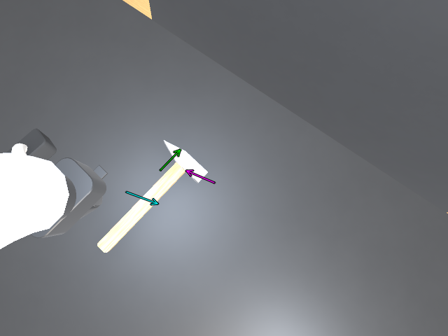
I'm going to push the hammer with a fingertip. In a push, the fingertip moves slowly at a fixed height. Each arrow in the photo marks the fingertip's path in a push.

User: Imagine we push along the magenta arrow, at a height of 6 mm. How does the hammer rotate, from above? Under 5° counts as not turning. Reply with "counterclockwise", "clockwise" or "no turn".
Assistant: no turn
